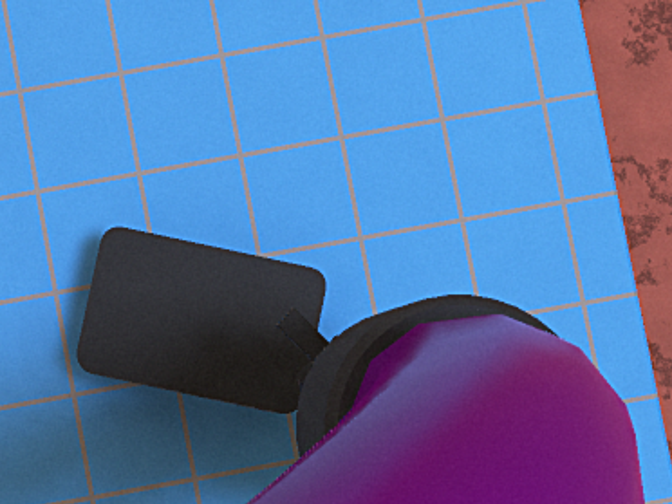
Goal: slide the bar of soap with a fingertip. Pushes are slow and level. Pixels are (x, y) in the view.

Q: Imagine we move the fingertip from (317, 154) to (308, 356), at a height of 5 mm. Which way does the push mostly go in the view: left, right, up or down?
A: down

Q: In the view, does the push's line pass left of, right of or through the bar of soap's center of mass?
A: Right of it

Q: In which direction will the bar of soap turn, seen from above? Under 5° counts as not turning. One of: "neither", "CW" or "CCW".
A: CW
